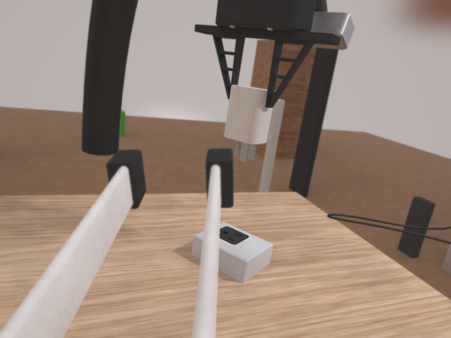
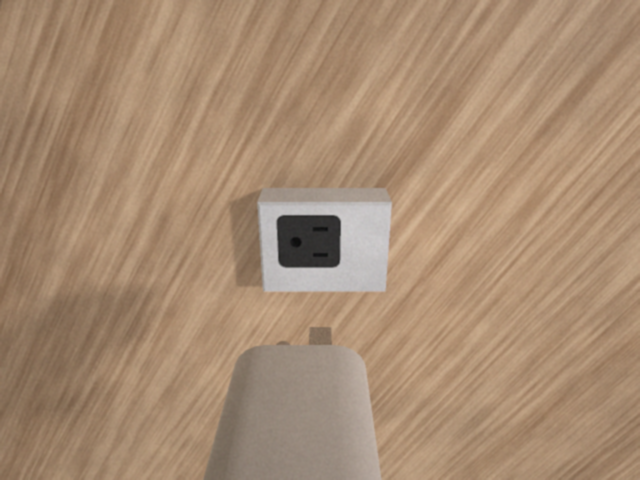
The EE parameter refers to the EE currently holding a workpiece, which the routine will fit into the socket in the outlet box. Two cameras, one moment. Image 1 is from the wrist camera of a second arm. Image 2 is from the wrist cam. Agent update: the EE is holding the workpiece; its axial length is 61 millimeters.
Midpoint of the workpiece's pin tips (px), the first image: (242, 158)
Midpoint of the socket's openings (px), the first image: (230, 234)
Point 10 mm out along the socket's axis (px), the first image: (231, 225)
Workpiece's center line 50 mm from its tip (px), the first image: (251, 101)
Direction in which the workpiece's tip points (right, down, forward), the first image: [-0.14, 0.95, 0.27]
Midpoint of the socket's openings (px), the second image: (308, 242)
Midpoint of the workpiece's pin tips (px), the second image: (303, 346)
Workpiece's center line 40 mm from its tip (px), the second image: (296, 461)
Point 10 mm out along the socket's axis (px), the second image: (308, 251)
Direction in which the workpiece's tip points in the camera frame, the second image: [0.00, -0.40, 0.92]
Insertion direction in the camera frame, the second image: [0.00, -0.41, 0.91]
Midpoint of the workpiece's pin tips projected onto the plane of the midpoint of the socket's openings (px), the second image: (309, 242)
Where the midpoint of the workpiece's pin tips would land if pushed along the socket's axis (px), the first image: (230, 235)
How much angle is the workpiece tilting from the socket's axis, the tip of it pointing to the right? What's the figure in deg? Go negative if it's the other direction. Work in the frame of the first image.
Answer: -1
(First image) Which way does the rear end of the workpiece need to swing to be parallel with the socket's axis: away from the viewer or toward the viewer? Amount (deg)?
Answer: Toward, 1 degree
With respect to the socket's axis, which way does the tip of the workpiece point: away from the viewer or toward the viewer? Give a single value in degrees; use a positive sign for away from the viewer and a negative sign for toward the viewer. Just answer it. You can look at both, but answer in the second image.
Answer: +1
